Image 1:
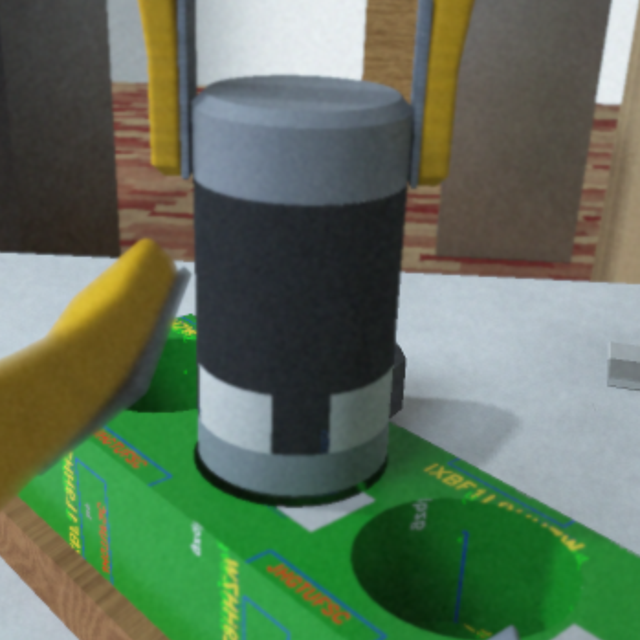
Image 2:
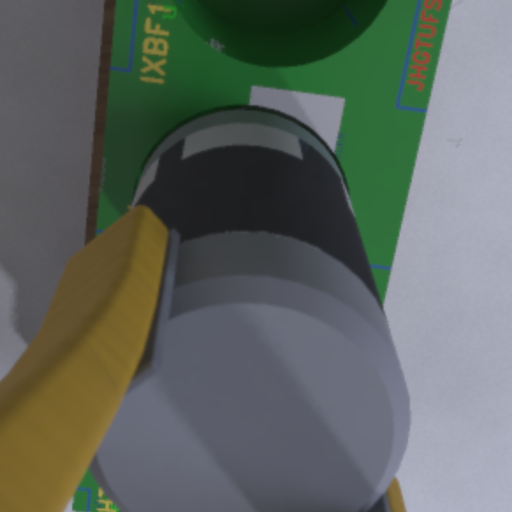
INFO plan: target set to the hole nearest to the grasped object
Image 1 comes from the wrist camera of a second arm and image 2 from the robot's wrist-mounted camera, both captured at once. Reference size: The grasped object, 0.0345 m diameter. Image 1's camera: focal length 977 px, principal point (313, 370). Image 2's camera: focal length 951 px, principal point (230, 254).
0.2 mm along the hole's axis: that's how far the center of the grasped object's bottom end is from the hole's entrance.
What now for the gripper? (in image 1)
It's lined up and straight, so guide it straight in.
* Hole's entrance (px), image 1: (291, 452)
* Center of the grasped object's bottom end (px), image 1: (292, 452)
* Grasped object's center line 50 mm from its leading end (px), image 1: (300, 186)
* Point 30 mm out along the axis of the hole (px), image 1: (295, 301)
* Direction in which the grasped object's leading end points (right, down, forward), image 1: [-0.03, 0.90, 0.44]
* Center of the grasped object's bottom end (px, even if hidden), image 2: (241, 208)
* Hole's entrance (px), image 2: (241, 210)
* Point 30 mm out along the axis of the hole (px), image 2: (241, 289)
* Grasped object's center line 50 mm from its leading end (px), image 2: (242, 362)
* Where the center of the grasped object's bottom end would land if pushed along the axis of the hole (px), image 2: (241, 208)
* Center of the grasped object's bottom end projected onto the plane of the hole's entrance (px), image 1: (292, 453)
